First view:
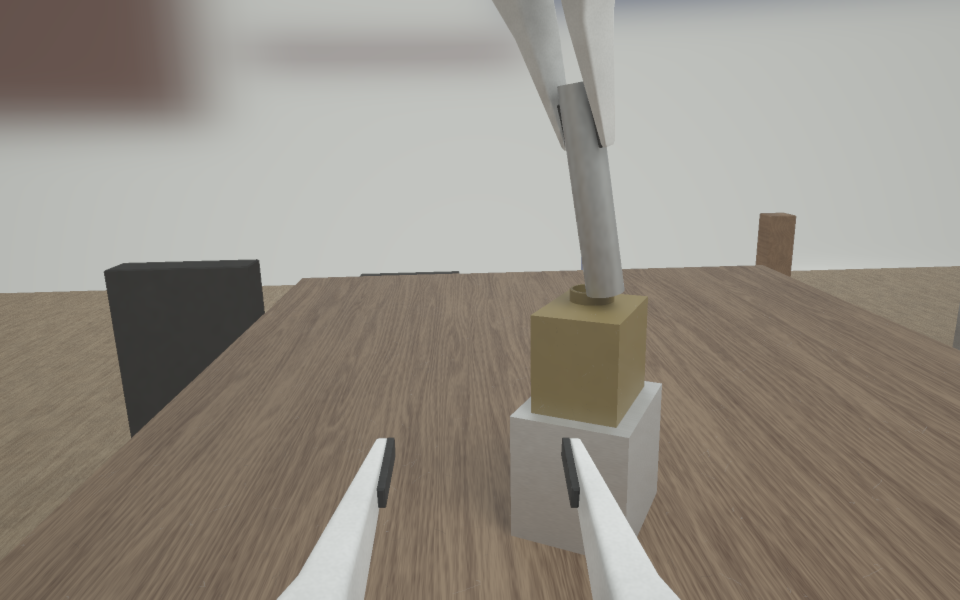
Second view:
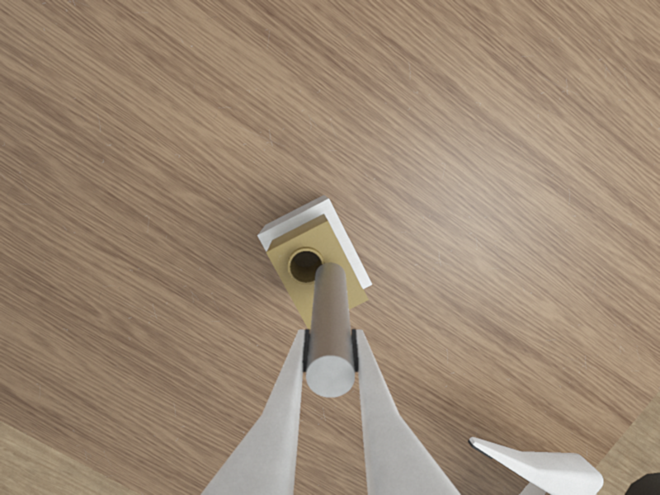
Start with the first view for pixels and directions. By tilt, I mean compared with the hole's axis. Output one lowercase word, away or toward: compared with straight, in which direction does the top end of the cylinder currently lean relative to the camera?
toward

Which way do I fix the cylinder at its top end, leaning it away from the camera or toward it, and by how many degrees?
Away from the camera, 4°

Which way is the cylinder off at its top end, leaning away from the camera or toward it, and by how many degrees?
Toward the camera, 4°

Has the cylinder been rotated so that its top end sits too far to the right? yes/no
no

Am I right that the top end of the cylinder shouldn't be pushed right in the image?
No

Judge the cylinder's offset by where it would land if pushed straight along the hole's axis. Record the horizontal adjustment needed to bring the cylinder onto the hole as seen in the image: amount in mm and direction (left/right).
6 mm left

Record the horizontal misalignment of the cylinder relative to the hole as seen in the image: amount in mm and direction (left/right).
6 mm right

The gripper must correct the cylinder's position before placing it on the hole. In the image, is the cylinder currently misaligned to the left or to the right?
To the right

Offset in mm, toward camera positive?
13 mm
